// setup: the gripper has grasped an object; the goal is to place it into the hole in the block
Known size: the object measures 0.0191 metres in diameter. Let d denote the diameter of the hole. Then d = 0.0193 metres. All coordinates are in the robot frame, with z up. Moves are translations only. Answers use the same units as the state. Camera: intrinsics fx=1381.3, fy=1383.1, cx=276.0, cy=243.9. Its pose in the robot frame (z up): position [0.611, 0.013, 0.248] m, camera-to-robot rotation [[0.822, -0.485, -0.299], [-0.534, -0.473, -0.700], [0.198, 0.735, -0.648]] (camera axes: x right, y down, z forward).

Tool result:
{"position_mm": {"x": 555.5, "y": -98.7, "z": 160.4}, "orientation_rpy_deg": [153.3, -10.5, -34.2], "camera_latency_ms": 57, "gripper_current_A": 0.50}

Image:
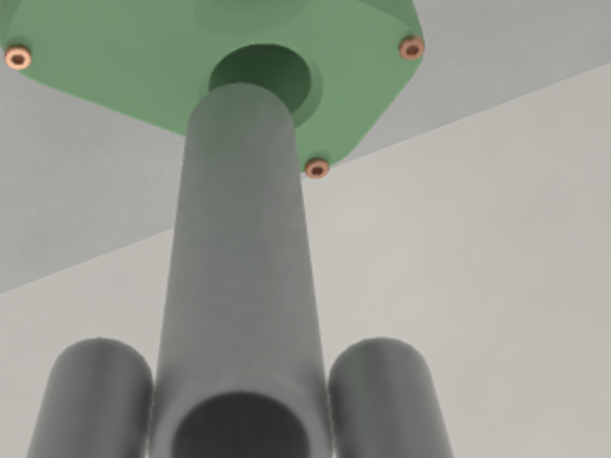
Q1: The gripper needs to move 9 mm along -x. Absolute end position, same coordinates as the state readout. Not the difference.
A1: {"x": 546.5, "y": -98.7, "z": 160.4}
